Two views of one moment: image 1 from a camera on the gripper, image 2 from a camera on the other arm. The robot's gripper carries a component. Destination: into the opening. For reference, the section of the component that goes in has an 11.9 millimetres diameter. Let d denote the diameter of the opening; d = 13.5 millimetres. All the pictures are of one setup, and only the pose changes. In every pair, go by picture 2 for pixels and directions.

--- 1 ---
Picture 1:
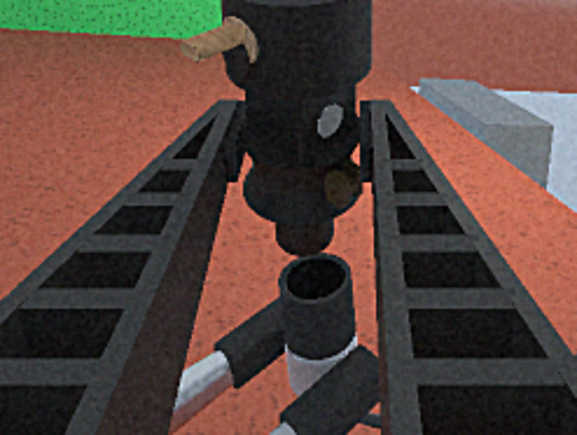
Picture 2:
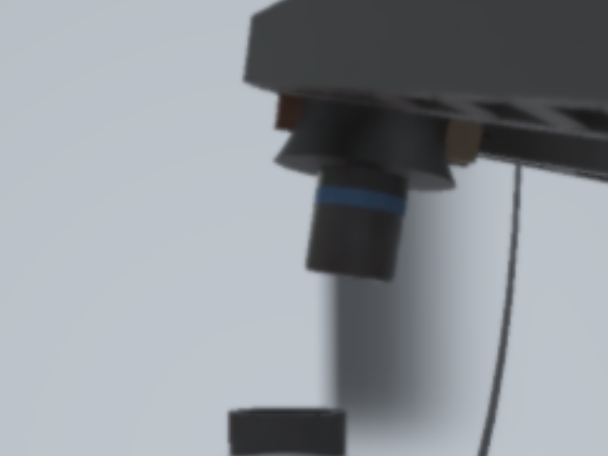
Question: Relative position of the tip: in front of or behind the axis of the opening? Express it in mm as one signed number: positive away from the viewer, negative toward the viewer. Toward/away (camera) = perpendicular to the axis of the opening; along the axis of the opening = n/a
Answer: -7.1

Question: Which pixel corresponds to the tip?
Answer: (348, 276)

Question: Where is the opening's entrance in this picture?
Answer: (287, 411)

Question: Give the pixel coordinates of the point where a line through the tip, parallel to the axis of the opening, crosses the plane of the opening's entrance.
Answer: (347, 415)

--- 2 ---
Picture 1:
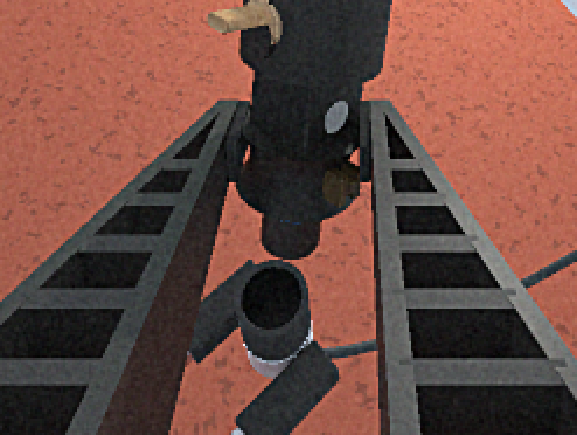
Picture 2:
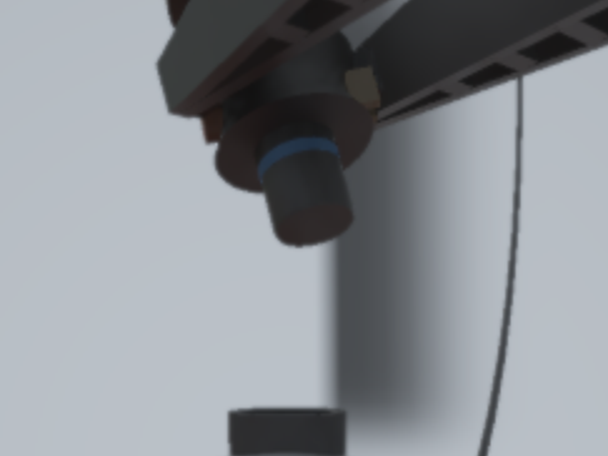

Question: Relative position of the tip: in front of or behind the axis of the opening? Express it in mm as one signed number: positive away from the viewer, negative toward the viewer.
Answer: 4.2

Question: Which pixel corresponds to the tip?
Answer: (315, 226)

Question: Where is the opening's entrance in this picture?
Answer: (287, 411)

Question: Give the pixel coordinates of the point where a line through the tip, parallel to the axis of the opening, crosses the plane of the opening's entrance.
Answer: (314, 408)

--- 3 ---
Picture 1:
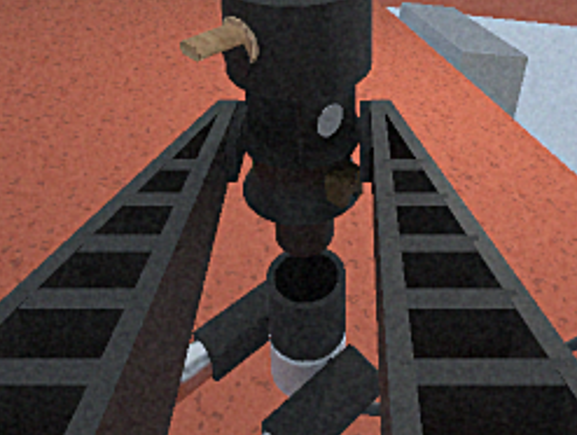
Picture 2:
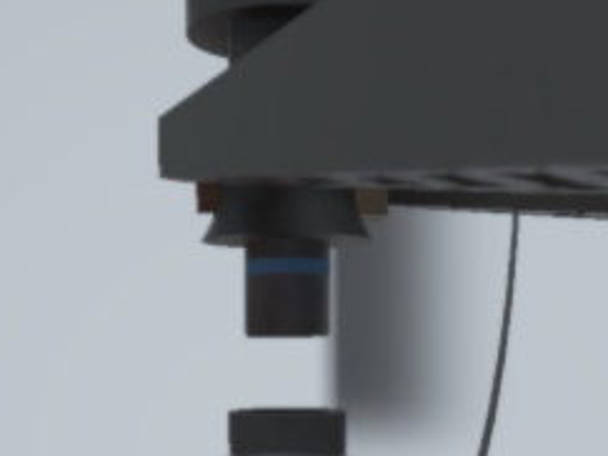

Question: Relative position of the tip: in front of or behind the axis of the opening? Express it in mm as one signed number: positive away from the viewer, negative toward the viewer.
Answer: 0.0

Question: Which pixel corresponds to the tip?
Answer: (287, 337)

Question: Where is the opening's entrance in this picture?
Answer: (287, 411)

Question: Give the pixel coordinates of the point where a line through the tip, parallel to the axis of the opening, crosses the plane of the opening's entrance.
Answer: (287, 411)
